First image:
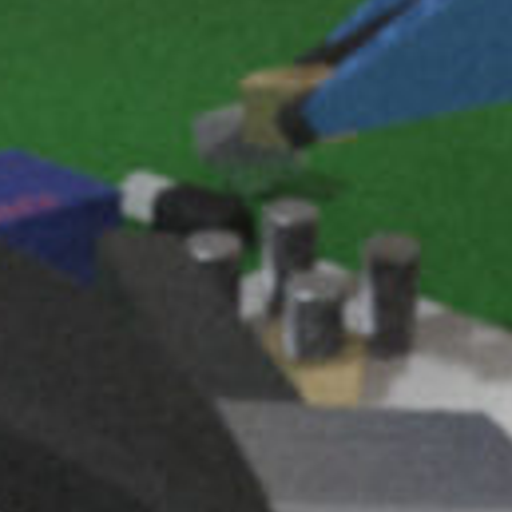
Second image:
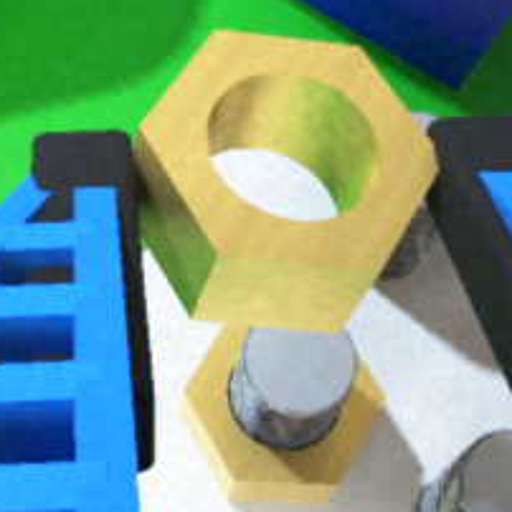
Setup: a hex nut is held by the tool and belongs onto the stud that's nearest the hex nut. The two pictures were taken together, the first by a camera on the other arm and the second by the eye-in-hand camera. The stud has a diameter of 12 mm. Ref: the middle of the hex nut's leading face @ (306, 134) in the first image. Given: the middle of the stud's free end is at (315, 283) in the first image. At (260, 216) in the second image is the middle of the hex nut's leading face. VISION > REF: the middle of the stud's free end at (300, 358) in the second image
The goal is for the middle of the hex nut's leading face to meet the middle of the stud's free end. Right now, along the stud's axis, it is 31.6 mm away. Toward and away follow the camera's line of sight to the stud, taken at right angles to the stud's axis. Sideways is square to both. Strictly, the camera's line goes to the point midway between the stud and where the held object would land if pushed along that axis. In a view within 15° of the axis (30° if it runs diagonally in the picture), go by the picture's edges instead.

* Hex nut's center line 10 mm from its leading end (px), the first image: (300, 76)
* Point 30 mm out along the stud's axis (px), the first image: (319, 129)
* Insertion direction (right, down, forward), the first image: [0.08, 0.92, 0.39]
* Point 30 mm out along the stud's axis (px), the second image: (351, 241)
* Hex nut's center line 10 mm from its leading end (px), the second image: (293, 145)
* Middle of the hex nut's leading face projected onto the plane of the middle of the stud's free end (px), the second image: (227, 344)
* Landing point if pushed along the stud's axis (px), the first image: (302, 299)
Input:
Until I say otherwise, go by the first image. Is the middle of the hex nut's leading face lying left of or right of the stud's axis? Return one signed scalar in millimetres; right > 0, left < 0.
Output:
-2.3
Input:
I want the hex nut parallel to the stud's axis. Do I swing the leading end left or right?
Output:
Left
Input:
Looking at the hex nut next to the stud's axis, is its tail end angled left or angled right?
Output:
Left
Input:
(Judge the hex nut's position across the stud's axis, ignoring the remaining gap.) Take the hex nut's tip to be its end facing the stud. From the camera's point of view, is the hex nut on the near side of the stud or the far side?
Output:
The near side.
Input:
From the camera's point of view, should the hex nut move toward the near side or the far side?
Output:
Toward the far side.
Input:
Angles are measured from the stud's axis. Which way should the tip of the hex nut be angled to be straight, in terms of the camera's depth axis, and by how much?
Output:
Away from the camera, 9°
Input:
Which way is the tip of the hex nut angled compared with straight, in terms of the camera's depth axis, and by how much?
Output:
Toward the camera, 9°
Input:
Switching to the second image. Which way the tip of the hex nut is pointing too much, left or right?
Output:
It points too much to the left.
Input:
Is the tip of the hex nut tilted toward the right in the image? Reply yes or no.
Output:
no
